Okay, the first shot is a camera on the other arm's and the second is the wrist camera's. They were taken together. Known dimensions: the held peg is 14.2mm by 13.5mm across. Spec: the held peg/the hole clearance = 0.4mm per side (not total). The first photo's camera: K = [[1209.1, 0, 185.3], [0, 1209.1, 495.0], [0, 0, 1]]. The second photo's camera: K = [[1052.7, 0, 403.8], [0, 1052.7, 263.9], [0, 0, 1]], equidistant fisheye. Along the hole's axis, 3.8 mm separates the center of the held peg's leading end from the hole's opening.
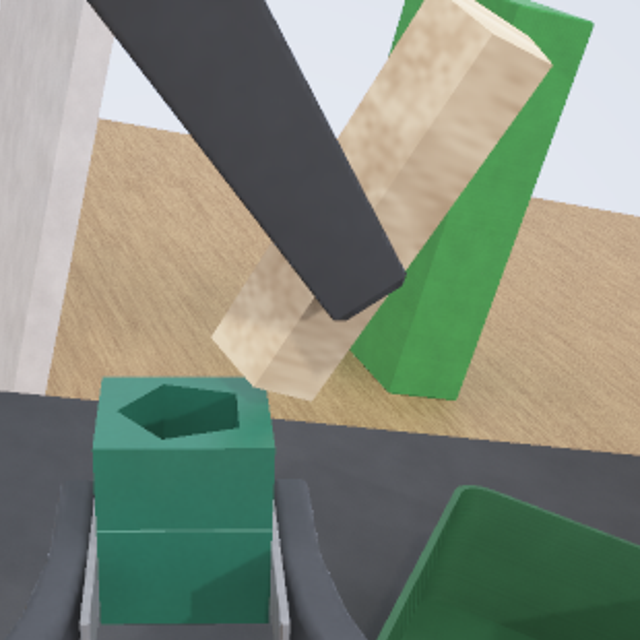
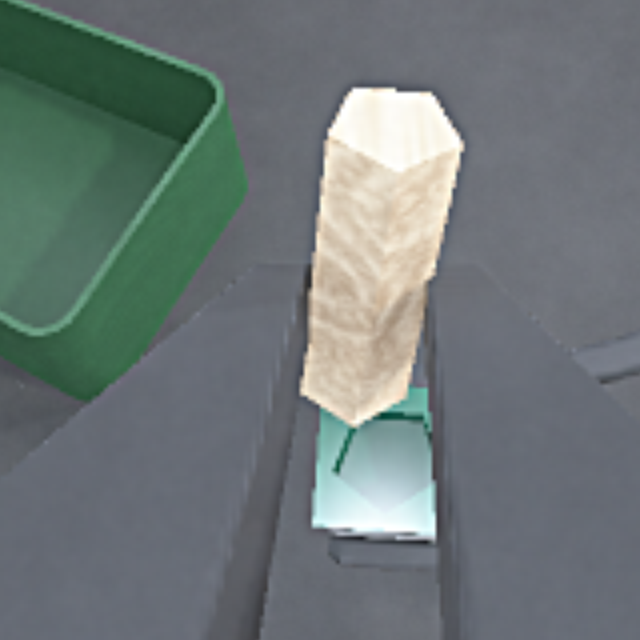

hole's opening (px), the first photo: x=183, y=410
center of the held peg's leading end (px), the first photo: x=264, y=362
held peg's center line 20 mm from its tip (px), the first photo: x=357, y=225
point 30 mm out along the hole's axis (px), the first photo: x=182, y=153
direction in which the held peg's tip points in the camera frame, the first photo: [-0.48, 0.70, 0.52]
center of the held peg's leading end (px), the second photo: x=352, y=381
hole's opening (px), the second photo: x=387, y=457
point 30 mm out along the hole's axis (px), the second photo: x=381, y=437
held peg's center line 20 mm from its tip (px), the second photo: x=368, y=283
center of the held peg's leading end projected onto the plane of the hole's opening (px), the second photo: x=354, y=385
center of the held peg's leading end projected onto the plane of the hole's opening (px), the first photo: x=264, y=391

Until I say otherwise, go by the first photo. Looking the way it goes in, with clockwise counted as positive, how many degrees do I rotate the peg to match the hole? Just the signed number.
+4

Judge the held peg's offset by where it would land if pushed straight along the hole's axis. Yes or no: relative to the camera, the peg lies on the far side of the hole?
Yes

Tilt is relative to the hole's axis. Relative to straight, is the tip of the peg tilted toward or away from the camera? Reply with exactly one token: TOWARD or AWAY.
AWAY

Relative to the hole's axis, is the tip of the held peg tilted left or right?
left

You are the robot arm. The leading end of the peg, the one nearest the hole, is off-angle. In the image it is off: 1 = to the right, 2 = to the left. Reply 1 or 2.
2

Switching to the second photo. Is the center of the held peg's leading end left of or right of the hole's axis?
left

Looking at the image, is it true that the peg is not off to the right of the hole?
Yes
